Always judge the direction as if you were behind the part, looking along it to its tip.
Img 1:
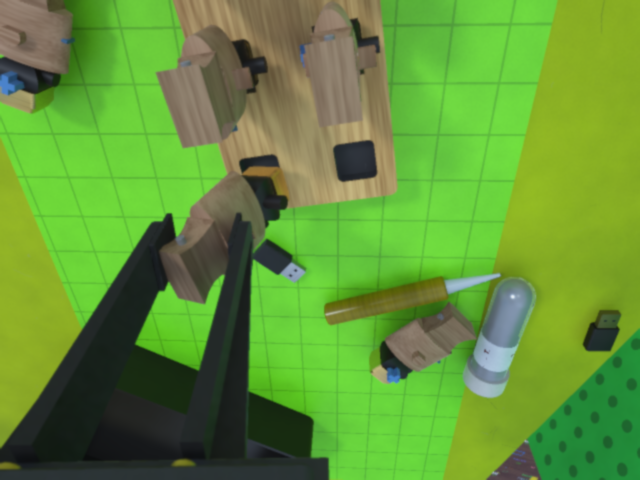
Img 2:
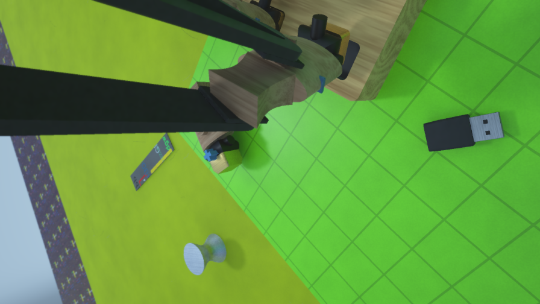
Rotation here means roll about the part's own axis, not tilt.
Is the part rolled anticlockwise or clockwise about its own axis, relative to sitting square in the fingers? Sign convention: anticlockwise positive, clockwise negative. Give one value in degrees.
15
